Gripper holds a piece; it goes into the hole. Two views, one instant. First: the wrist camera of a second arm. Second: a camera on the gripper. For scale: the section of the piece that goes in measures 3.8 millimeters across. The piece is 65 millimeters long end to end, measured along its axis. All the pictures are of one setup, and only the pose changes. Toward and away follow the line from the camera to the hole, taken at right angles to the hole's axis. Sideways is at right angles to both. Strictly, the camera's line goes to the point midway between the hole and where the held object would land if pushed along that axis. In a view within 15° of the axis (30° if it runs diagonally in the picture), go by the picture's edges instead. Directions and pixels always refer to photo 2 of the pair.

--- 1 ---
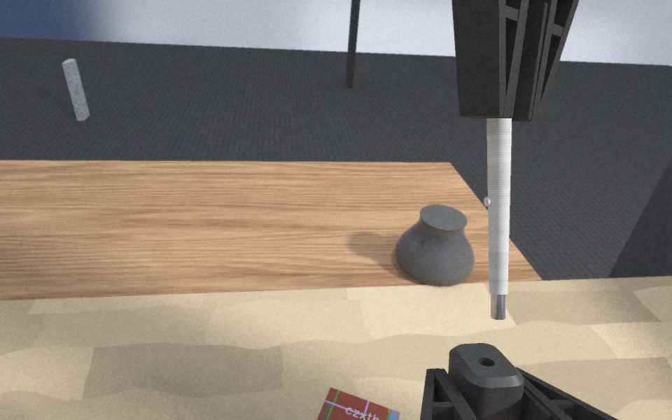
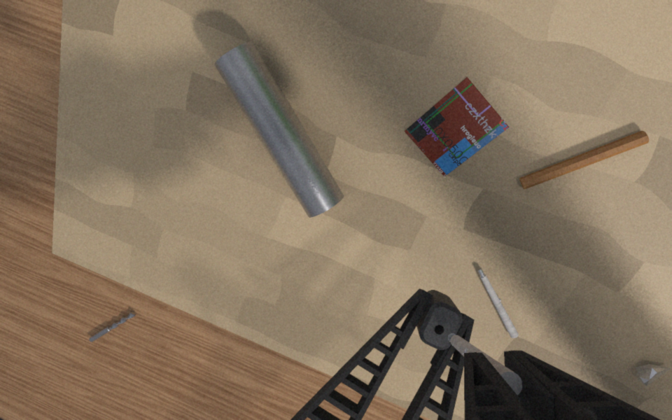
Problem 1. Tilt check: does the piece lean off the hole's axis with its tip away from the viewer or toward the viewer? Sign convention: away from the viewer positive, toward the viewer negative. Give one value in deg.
+5

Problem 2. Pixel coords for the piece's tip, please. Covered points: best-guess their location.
(452, 337)

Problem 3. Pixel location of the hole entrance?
(439, 329)

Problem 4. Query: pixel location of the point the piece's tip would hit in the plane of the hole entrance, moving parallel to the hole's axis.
(447, 329)

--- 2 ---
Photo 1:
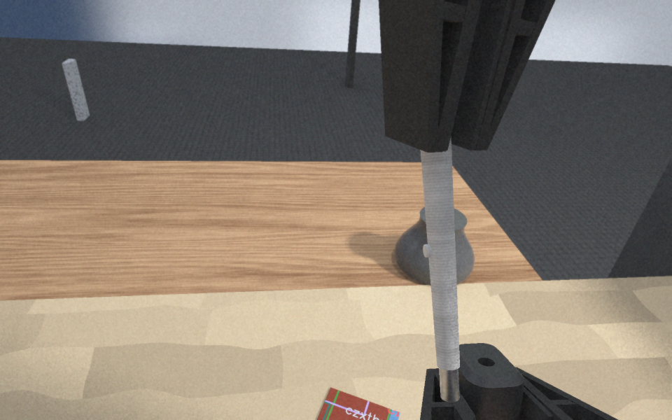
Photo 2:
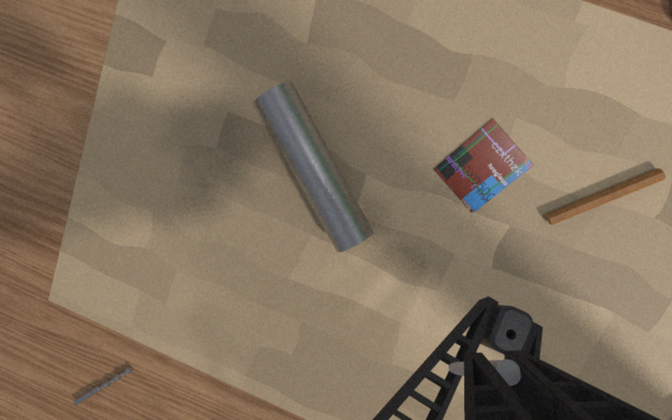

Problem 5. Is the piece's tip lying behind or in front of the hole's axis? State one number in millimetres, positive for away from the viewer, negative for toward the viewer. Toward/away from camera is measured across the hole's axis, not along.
-18.6

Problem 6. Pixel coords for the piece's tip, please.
(453, 367)

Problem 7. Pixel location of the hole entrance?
(511, 334)

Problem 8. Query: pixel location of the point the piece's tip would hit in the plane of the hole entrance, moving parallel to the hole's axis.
(449, 365)

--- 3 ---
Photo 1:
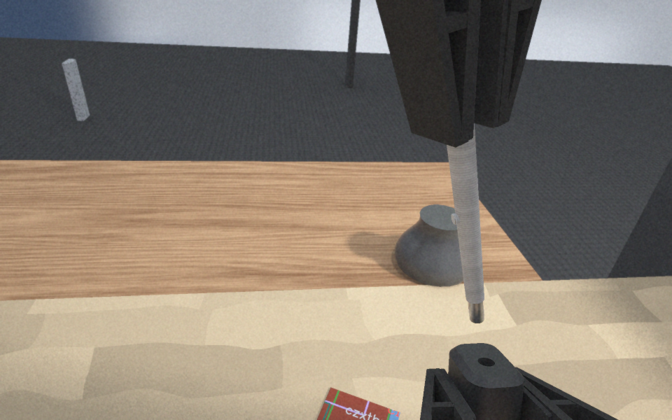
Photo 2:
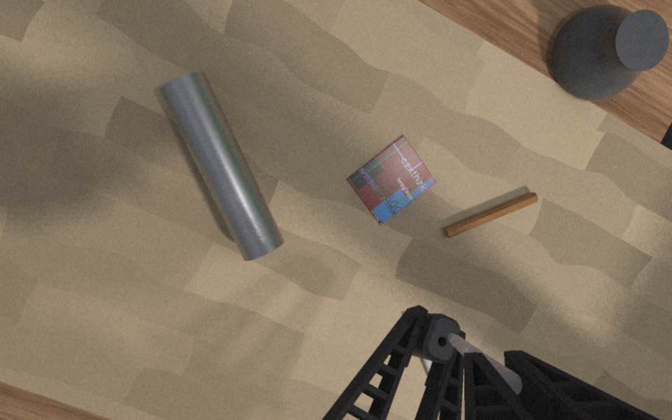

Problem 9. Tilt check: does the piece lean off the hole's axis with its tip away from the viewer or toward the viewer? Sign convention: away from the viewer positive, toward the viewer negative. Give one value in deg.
+16

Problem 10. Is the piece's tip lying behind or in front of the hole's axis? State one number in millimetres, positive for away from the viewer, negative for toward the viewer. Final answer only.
-2.1

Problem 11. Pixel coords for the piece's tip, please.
(452, 337)

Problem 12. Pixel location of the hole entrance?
(442, 341)

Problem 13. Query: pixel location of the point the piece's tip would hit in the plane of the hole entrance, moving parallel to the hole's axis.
(438, 335)

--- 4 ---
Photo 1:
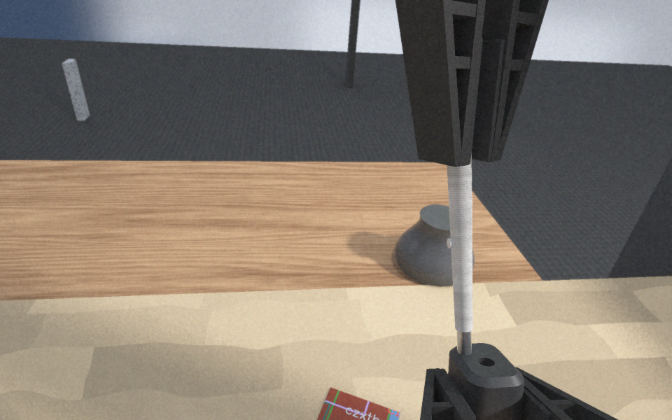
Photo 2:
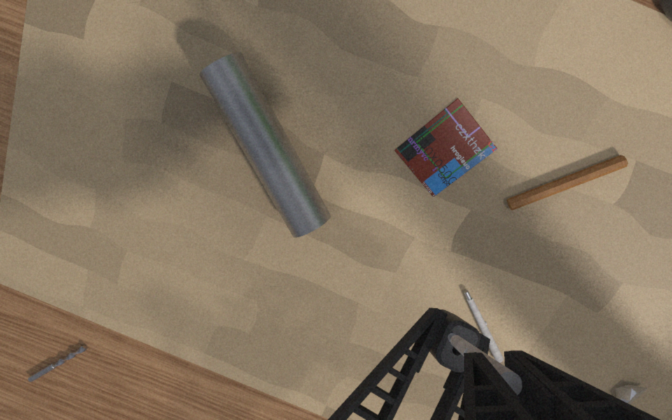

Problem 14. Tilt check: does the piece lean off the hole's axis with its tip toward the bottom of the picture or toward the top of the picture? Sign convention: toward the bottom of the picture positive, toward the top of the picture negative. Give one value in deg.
+3

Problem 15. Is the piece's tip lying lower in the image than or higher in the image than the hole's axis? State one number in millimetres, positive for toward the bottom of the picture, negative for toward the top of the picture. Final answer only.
-5.4

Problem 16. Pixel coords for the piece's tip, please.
(452, 337)

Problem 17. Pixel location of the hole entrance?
(457, 350)

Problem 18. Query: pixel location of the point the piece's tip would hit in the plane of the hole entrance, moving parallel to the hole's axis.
(451, 337)

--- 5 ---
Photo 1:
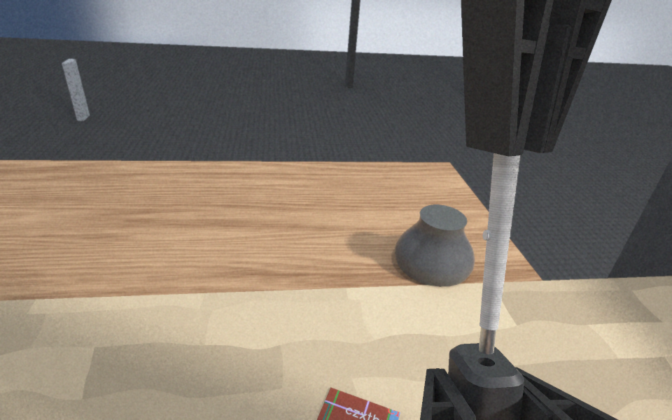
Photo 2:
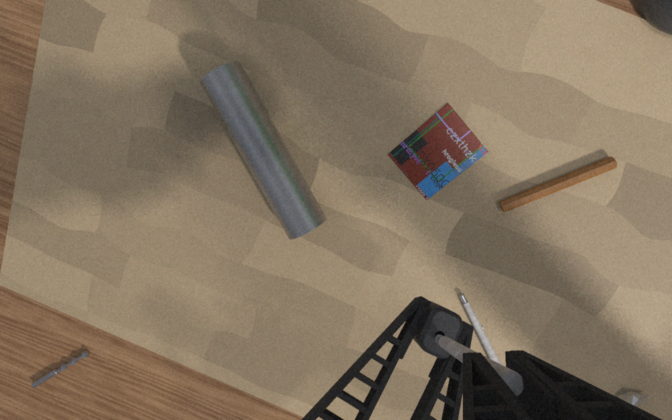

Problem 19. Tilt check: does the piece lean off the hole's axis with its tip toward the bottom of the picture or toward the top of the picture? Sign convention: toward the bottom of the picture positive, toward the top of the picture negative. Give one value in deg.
+1

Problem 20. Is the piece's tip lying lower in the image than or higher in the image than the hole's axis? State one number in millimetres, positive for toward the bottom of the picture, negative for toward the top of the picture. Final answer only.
+0.6

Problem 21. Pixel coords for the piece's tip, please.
(439, 339)

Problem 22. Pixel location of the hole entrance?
(439, 336)

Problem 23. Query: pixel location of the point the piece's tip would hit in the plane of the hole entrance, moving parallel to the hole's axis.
(437, 337)

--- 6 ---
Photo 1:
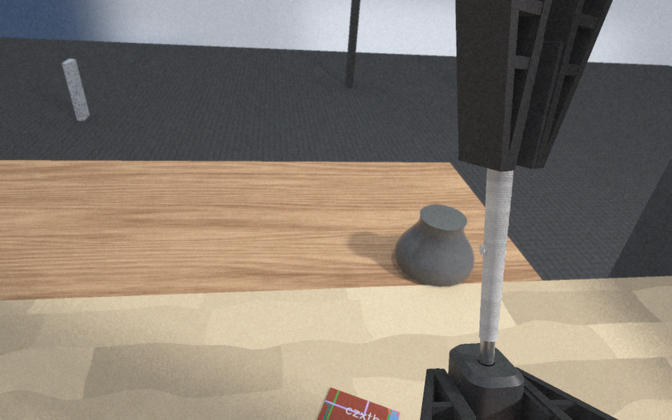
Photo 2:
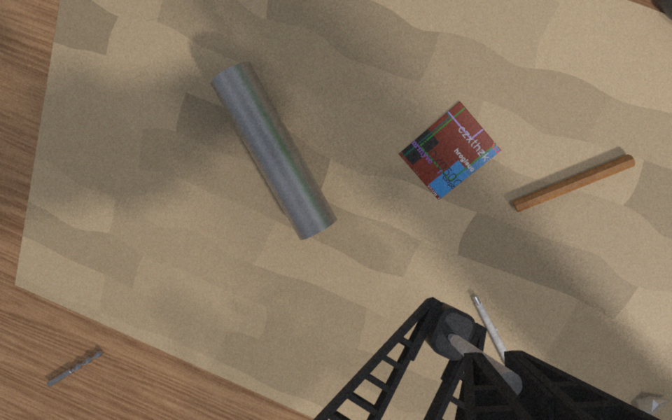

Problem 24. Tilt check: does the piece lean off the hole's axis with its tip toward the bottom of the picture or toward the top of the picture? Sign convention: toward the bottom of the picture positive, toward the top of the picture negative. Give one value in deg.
0

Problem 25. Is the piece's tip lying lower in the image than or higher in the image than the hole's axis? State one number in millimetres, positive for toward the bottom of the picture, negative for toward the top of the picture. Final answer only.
0.0

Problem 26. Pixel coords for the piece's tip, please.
(452, 337)

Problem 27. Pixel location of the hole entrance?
(452, 337)

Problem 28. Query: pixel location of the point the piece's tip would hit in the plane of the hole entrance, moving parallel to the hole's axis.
(452, 337)
